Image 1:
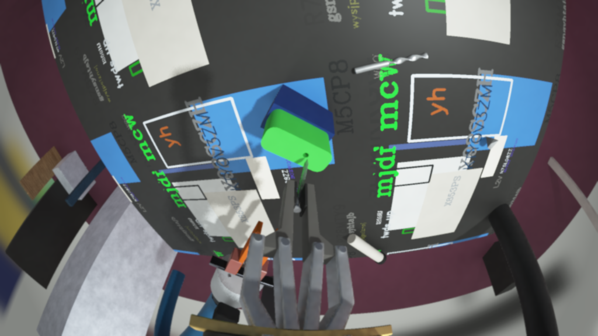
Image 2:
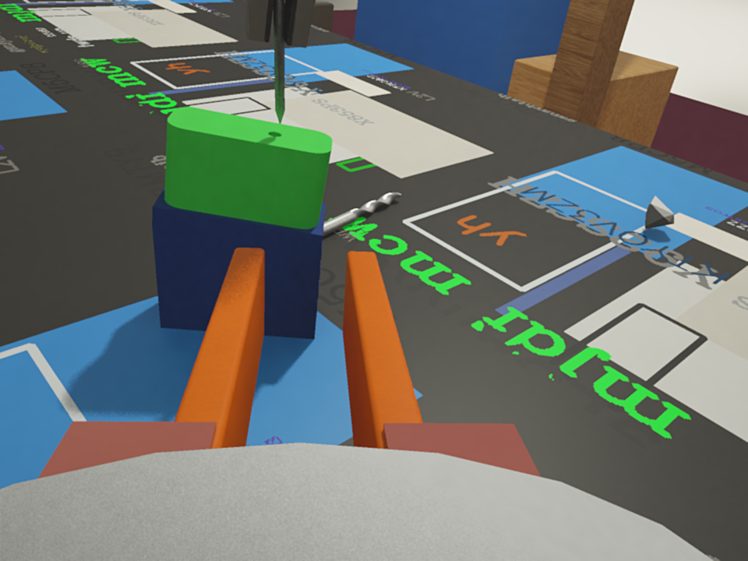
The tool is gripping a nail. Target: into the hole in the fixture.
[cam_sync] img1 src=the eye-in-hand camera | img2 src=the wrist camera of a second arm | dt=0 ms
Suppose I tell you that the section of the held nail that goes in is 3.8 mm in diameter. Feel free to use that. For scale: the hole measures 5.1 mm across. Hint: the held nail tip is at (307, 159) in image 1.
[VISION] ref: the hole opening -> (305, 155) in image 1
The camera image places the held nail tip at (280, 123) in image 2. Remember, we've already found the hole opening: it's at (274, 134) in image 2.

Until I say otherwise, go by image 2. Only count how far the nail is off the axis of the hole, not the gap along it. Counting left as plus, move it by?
1.5 mm

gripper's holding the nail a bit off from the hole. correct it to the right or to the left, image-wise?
to the left

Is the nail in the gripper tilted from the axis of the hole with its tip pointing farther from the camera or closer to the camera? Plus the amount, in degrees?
Farther, 9 deg

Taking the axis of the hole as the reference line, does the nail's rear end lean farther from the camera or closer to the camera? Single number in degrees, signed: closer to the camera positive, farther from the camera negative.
9

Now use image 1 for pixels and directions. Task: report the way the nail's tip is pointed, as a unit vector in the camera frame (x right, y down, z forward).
[0.18, -0.70, 0.69]

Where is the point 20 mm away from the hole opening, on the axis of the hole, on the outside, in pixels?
(306, 171)

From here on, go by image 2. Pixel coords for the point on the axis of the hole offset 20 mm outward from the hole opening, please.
(281, 82)

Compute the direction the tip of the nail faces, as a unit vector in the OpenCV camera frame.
[-0.08, 0.75, 0.66]

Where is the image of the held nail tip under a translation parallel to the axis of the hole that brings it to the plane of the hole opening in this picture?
(278, 134)

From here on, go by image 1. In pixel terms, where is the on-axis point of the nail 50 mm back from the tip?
(295, 208)

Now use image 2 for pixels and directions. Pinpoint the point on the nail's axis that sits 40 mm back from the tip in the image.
(279, 17)

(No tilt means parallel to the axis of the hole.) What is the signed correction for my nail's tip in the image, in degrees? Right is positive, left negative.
-7°

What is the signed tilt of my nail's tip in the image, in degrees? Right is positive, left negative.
7°

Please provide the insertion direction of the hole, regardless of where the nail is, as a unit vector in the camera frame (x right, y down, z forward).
[-0.20, 0.83, 0.52]

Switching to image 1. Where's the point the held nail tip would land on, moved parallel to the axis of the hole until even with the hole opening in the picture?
(307, 156)
